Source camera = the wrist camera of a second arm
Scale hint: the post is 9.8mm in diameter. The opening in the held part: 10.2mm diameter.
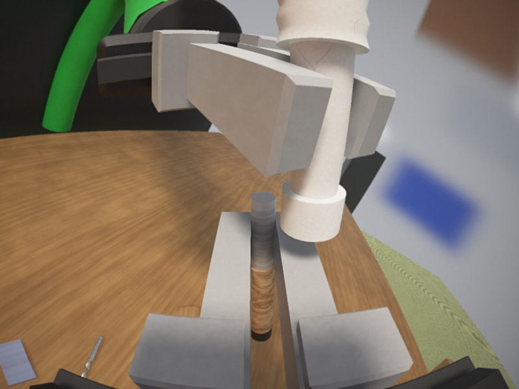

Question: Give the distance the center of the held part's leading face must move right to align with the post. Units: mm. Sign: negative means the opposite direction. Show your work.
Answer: Leading end at (309, 225), post at (263, 196)
Gap along the axis ≈ 1.9 mm
Pushed straight on, it lands at (309, 230)
Its miss has a component of 47.4 px right
Scale that way ≈ 2.89 px/mm
Offset = 47.4 / 2.89 = 16.4 mm
Final answer: -16.4
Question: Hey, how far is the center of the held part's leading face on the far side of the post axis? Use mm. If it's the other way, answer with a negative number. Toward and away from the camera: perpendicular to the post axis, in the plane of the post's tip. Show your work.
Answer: Leading end at (309, 225), post at (263, 196)
Gap along the axis ≈ 1.9 mm
Pushed straight on, it lands at (309, 230)
Its miss has a component of 30.5 px toward the camera
Scale that way ≈ 1.4 px/mm
Offset = 30.5 / 1.4 = 21.8 mm
Final answer: -21.8
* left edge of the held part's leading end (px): (279, 223)
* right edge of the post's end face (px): (275, 197)
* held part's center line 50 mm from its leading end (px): (322, 47)
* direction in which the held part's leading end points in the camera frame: [-0.01, 0.91, 0.42]
